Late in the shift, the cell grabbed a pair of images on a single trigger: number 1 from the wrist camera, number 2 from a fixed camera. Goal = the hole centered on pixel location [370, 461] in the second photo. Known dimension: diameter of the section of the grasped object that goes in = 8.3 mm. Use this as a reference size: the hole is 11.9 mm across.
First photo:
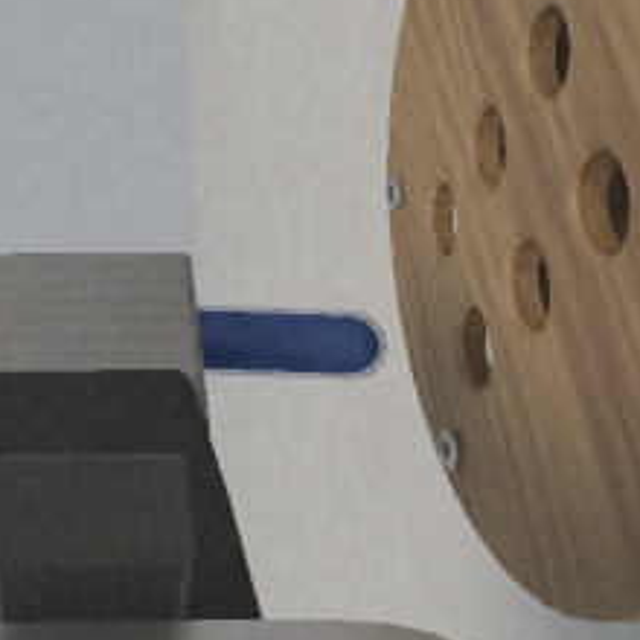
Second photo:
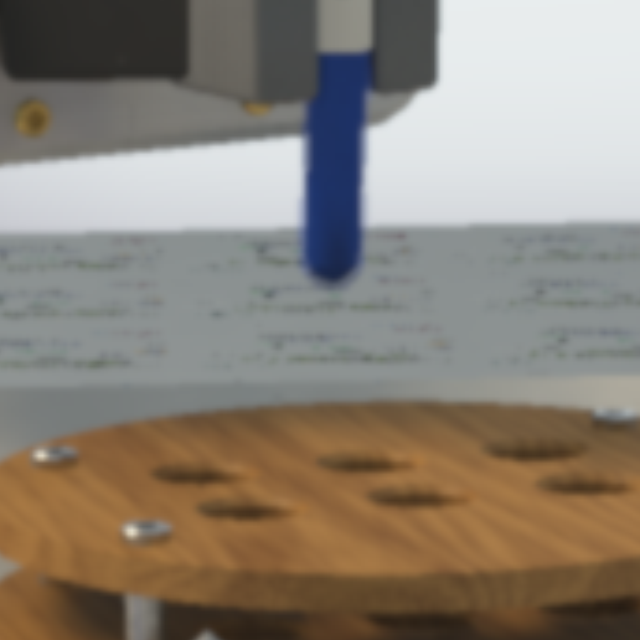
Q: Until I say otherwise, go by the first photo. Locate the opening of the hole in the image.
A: [524, 285]
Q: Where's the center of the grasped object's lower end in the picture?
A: [384, 346]
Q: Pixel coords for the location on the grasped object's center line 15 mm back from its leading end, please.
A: [262, 341]
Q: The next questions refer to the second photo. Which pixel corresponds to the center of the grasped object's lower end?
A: [331, 288]
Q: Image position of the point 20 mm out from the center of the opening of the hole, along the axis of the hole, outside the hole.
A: [370, 303]
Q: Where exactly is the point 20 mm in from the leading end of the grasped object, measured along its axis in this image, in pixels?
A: [335, 130]
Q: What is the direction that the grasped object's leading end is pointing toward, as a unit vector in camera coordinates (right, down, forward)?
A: [-0.01, 0.94, 0.33]
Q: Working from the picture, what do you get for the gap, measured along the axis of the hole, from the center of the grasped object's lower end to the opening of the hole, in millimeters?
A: 20.6 mm
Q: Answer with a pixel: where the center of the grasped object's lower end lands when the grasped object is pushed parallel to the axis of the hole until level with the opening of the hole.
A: [331, 448]
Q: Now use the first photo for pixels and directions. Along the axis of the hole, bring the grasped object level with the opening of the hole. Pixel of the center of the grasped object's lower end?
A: [551, 344]
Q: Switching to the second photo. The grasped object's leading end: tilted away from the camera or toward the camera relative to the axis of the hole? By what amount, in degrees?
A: Away, 3 deg
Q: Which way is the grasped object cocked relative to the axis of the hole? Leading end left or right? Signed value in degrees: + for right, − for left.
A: -2
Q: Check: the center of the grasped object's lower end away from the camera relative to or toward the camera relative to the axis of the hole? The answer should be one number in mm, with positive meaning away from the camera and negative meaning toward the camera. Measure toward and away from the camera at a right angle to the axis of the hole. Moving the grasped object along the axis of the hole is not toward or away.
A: +8.0
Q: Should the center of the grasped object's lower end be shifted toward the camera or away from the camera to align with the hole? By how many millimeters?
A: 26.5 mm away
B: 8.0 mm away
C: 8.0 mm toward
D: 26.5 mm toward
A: C
